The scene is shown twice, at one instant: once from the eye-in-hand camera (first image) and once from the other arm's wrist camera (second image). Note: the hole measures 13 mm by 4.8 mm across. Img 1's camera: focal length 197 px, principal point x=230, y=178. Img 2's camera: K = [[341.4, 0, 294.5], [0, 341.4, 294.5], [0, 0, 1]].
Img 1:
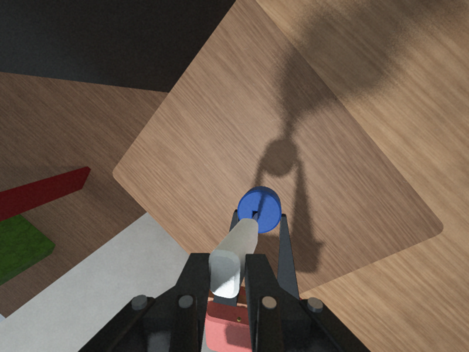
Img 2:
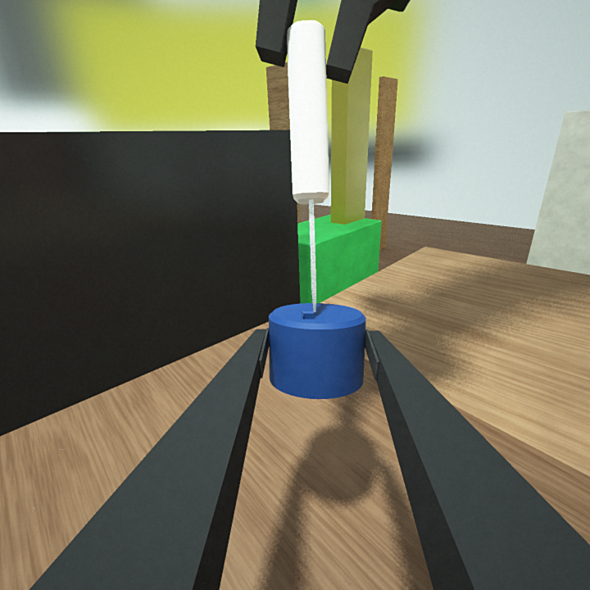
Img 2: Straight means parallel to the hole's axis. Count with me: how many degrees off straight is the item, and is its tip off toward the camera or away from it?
3 degrees, toward the camera.
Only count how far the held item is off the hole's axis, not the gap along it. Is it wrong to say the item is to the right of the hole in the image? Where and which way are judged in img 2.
No
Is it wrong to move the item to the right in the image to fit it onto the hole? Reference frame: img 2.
Yes
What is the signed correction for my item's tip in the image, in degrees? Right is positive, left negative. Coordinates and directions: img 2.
-3°
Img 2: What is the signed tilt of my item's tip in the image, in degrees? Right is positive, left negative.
3°
